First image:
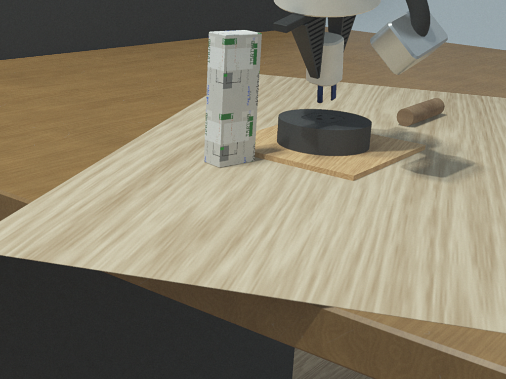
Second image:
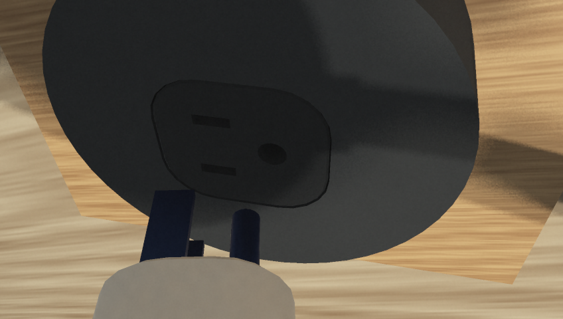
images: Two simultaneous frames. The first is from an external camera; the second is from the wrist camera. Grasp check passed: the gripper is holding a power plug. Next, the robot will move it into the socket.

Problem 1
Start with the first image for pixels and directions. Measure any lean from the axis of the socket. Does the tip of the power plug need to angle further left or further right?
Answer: Further left
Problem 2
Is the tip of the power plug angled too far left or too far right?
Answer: Too far right
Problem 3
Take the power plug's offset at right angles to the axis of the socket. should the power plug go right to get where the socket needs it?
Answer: yes
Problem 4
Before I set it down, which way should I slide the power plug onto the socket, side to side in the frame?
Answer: Right
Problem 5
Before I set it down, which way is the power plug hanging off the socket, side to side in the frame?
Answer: Left
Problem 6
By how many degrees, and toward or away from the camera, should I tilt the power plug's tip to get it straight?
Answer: 13.1 degrees, toward the camera.
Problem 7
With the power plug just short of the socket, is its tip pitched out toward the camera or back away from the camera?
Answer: Back away from the camera
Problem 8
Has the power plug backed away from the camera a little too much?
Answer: Yes
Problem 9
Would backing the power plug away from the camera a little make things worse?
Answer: Yes
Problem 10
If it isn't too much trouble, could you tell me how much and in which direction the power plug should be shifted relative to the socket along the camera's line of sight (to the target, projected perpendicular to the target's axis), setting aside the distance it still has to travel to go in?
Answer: 2.1 mm toward the camera
